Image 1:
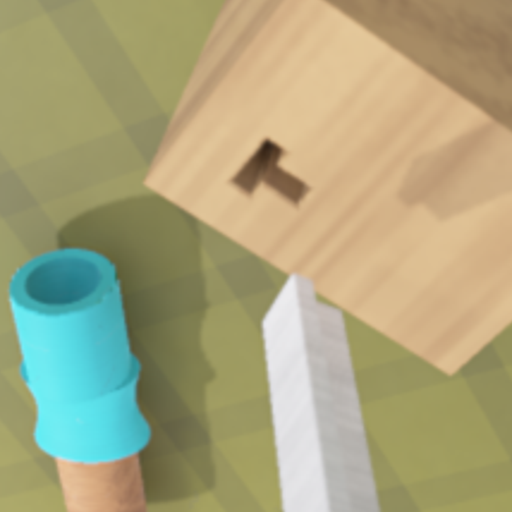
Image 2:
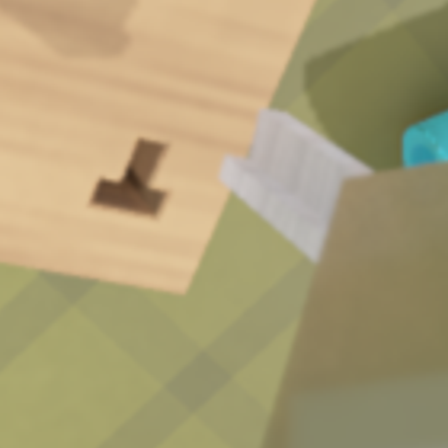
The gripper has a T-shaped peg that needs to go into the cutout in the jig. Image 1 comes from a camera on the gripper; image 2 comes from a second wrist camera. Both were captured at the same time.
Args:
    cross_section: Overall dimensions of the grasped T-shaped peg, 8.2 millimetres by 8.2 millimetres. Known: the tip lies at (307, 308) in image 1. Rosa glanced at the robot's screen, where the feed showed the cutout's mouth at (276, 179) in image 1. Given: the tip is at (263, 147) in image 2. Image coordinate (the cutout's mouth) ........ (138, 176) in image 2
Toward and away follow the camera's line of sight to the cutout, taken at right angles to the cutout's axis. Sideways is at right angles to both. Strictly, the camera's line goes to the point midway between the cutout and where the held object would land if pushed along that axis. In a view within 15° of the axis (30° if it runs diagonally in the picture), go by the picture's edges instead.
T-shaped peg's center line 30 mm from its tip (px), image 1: (333, 477)
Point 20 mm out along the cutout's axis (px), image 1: (245, 279)
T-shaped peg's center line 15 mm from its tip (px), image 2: (312, 184)
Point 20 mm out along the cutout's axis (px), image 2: (210, 267)
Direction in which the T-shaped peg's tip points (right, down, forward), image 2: [-0.28, -0.22, 0.93]
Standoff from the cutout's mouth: 12 mm
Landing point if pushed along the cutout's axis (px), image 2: (219, 100)
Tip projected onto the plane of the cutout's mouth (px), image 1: (321, 251)
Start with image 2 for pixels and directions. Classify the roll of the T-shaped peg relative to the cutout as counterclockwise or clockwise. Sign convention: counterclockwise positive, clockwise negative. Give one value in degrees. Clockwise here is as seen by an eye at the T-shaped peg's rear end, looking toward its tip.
6
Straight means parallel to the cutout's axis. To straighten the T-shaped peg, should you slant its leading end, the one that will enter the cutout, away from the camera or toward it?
toward
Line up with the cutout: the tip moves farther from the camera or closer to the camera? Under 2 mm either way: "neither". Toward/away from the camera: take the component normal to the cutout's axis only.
neither
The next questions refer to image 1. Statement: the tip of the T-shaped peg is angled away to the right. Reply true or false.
false
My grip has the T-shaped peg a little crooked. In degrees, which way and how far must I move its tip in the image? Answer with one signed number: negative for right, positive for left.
-14°
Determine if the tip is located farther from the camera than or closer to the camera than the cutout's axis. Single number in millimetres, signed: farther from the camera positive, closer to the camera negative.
9
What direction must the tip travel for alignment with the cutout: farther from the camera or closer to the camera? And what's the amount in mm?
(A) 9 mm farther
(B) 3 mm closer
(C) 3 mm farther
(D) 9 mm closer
D
